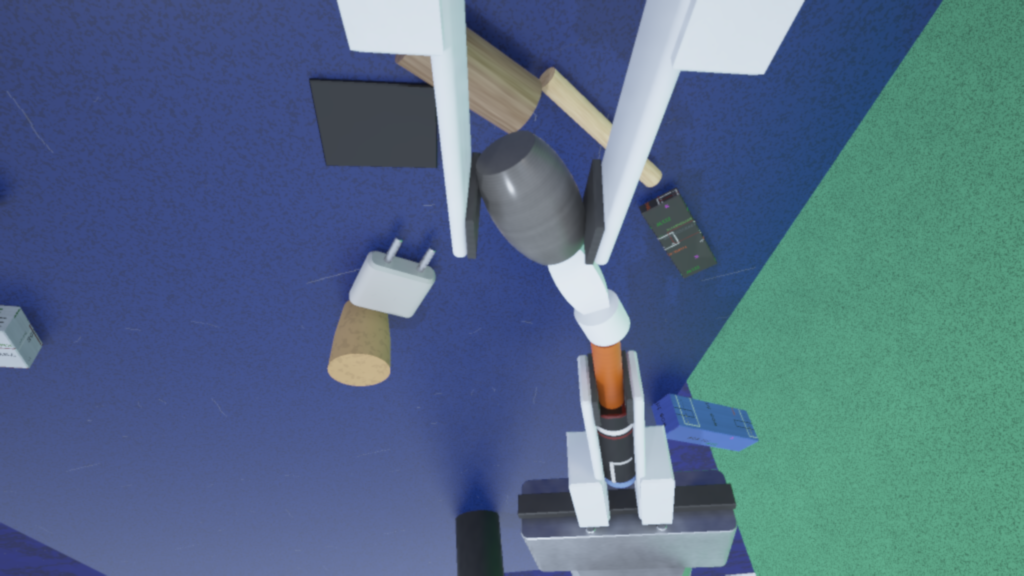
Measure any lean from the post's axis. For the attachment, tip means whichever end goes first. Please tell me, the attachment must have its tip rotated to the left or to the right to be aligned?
To the left.
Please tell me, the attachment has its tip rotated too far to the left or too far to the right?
Too far to the right.
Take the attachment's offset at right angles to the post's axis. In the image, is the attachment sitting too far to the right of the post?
Yes
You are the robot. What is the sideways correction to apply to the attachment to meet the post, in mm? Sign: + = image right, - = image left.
-1.4 mm
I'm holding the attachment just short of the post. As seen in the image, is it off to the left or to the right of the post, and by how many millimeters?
To the right, 1.4 mm
